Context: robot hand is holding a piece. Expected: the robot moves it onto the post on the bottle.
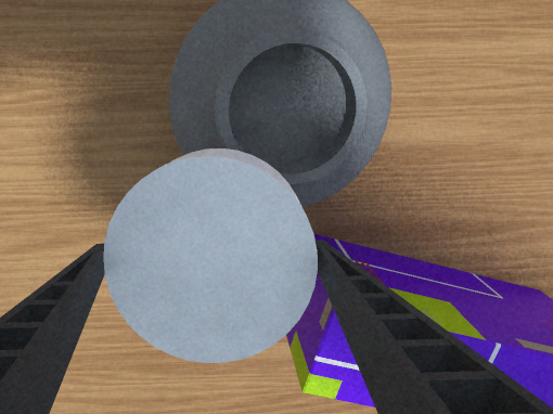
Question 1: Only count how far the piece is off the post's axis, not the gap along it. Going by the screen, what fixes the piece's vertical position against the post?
Bring it higher

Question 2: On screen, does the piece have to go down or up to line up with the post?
Up

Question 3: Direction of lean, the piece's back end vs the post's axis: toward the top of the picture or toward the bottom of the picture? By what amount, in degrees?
6.4 deg up

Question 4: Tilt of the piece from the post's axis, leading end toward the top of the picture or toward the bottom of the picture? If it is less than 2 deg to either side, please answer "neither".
Down

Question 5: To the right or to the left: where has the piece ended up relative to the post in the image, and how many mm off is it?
To the left, 20.4 mm

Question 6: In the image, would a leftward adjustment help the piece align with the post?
No

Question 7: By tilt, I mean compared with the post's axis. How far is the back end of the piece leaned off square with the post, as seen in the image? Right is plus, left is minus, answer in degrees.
-5.1°

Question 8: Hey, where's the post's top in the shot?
[292, 111]

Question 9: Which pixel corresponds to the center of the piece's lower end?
[219, 235]

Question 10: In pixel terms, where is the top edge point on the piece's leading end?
[218, 148]

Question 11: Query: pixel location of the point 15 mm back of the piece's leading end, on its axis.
[214, 248]

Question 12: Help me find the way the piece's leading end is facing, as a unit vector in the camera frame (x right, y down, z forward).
[0.04, -0.22, 0.98]

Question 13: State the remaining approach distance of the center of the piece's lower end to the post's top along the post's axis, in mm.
Hard to tell when looking along the axis: probably 1 to 16 mm. A look from the side would help.

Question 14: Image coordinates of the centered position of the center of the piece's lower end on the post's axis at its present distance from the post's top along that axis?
[294, 112]

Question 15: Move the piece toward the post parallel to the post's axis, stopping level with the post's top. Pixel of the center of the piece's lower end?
[218, 231]
